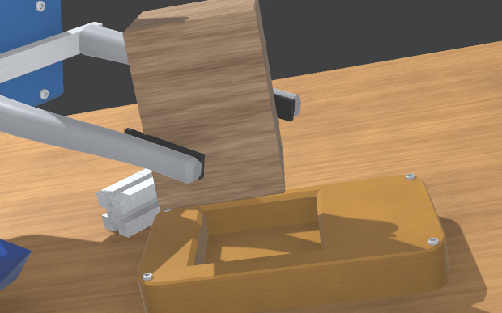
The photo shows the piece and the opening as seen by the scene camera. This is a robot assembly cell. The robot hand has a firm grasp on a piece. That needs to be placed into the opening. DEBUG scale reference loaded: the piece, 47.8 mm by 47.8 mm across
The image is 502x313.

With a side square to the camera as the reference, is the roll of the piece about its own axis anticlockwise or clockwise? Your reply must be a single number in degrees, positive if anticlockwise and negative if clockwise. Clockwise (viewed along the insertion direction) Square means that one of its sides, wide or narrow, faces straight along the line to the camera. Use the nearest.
-6

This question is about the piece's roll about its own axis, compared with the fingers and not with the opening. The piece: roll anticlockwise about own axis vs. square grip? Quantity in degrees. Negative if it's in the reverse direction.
31

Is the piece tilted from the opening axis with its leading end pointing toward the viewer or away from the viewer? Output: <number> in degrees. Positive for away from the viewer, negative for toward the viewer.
-4

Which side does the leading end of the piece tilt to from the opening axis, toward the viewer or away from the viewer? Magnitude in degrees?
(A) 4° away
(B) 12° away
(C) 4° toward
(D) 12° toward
C

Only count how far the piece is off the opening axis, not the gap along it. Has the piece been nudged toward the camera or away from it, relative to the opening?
Toward it

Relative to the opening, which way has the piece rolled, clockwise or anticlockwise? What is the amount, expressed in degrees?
Anticlockwise, 1°

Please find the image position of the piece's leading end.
(225, 180)

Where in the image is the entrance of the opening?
(257, 225)

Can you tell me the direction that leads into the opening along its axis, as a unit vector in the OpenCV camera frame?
[0.18, 0.92, 0.34]

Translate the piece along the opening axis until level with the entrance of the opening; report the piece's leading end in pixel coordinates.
(236, 239)
